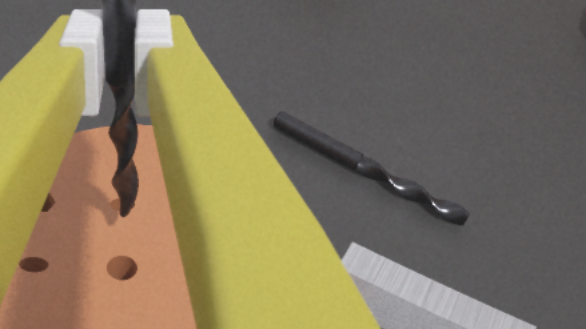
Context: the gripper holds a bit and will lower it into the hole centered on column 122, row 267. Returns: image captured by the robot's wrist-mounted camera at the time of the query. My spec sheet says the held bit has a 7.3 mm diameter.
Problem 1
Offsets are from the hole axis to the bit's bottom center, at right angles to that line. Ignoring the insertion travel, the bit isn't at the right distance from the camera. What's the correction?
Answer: Bring it closer to the camera.

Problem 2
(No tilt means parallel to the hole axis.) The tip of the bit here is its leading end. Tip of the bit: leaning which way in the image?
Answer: Right

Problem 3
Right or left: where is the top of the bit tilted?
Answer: left

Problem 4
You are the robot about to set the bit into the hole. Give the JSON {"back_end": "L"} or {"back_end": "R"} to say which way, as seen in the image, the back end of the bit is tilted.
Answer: {"back_end": "L"}
